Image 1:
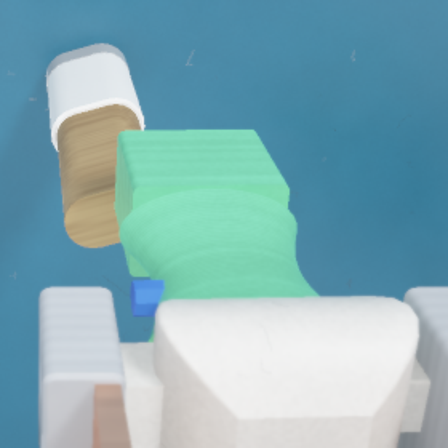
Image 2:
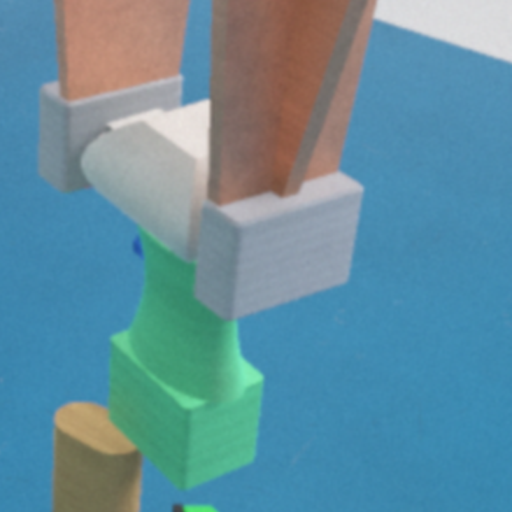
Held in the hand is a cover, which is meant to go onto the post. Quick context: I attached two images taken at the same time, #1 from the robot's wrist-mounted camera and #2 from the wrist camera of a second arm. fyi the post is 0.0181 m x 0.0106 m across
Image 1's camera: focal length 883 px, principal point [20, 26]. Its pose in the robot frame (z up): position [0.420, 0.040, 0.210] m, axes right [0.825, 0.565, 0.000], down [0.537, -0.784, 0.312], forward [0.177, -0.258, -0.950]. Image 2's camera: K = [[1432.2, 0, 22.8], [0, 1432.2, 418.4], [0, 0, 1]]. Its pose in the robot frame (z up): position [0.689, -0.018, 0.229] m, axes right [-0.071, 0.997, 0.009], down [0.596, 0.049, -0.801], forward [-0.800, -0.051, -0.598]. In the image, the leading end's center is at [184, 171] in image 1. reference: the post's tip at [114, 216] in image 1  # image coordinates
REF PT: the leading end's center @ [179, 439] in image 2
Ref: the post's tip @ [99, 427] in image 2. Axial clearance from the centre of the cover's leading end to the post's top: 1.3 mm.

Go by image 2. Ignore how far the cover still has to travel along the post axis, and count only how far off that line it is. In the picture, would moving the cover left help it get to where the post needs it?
Yes
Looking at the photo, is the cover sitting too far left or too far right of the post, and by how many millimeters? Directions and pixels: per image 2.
Too far right, 15 mm
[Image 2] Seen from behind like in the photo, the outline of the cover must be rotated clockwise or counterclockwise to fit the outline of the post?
counterclockwise
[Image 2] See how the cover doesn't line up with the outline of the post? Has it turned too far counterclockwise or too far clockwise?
clockwise
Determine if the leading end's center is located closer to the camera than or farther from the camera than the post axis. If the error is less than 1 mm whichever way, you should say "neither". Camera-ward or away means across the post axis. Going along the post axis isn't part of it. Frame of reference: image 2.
Closer
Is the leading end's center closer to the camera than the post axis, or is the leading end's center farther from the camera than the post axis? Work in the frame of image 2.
Closer
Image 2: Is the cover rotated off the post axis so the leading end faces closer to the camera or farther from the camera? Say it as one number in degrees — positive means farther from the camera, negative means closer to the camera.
+3
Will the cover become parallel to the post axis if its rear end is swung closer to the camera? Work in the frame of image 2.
No
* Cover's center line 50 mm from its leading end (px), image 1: [267, 382]
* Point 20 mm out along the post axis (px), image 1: [127, 282]
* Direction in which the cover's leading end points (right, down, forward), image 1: [-0.03, -0.35, 0.94]
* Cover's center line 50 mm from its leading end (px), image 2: [197, 196]
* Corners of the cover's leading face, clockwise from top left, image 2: [105, 418], [178, 389], [256, 461], [180, 493]
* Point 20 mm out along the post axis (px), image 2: [103, 335]
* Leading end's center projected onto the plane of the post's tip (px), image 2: [179, 445]
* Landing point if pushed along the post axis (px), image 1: [182, 167]
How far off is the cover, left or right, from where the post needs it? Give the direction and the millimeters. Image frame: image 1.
14 mm right
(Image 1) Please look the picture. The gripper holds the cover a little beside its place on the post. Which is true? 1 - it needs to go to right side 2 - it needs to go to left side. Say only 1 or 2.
2
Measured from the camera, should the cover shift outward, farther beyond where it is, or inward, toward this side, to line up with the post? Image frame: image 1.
Outward
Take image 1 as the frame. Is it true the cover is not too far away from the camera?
Yes
